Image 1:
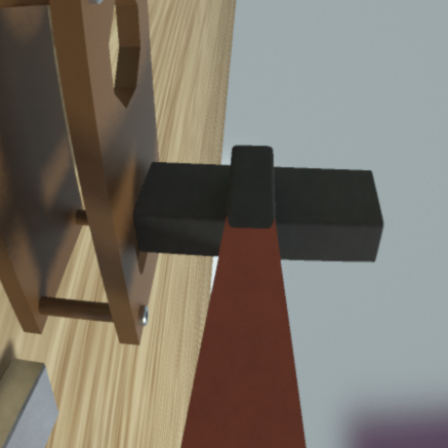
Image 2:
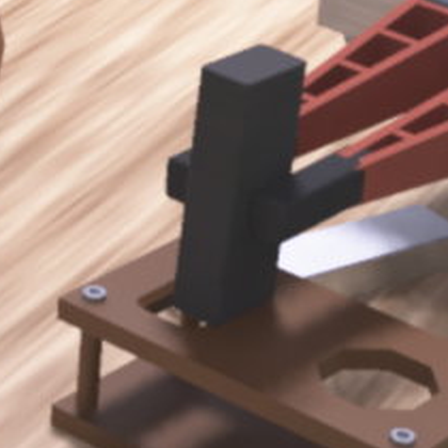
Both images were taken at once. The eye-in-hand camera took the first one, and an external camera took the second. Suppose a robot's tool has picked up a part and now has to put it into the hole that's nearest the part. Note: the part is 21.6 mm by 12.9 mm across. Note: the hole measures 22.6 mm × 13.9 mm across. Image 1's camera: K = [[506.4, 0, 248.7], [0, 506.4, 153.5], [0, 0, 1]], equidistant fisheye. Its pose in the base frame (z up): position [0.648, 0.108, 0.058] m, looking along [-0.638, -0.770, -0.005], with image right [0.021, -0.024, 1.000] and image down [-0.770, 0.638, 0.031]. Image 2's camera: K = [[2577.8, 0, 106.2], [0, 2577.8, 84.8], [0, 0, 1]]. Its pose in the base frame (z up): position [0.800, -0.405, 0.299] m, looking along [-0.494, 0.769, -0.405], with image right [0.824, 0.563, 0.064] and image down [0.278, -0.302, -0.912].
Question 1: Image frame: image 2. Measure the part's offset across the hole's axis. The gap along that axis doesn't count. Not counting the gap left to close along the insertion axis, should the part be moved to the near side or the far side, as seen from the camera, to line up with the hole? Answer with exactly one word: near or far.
far
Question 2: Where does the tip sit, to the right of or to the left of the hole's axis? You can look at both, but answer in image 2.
right
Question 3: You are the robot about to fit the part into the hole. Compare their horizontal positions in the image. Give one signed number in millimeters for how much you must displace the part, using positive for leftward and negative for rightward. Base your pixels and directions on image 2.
+5.3 mm
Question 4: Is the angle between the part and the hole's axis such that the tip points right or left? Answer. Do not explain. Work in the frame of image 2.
left
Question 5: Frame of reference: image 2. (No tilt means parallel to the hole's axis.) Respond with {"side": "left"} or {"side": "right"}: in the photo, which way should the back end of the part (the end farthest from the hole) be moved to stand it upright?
{"side": "left"}
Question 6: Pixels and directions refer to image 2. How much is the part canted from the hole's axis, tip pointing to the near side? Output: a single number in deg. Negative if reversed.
1
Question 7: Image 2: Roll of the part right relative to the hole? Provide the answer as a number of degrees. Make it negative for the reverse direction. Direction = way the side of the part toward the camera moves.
0
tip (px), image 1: (145, 205)
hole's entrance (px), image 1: (146, 220)
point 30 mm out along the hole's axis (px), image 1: (263, 225)
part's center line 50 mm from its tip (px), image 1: (349, 214)
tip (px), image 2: (222, 302)
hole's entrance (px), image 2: (198, 296)
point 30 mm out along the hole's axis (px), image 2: (209, 172)
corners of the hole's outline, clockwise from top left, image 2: (140, 302), (205, 268), (255, 291), (191, 326)
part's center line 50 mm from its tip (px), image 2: (251, 90)
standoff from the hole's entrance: 0.6 mm
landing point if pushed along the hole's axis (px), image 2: (222, 305)
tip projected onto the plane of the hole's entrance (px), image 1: (143, 205)
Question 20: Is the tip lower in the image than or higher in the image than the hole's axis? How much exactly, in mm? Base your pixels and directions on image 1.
higher, 3.9 mm
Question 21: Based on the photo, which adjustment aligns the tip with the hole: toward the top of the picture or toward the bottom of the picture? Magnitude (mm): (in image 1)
down, 3.9 mm
